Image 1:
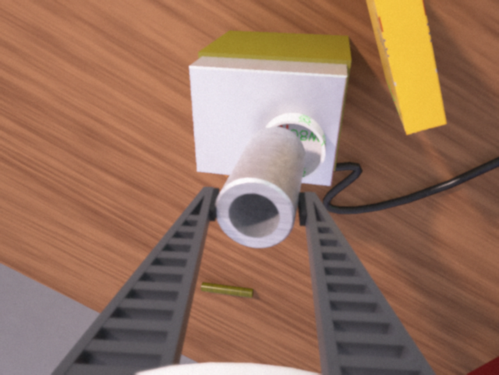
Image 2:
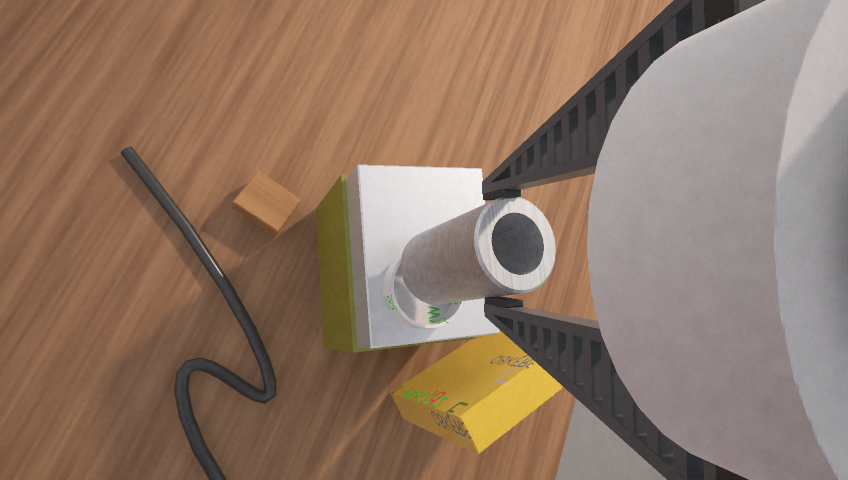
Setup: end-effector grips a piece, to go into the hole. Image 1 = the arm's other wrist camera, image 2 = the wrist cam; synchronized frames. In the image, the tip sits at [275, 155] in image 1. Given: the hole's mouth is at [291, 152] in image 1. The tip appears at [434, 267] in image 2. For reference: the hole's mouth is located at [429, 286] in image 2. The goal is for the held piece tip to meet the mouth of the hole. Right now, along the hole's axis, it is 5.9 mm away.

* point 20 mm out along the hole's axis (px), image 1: [286, 171]
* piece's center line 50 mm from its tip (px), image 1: [256, 208]
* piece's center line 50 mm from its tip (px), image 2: [508, 246]
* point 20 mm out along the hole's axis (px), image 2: [450, 281]
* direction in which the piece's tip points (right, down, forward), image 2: [-0.43, 0.17, 0.89]
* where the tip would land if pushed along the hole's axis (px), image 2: [429, 268]
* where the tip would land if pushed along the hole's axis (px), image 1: [276, 150]

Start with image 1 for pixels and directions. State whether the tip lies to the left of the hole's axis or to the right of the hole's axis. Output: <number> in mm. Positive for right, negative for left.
-7.1

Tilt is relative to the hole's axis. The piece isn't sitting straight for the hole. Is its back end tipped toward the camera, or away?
Toward

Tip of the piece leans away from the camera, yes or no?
Yes

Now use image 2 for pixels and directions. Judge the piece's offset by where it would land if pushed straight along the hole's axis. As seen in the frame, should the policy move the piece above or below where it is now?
Below
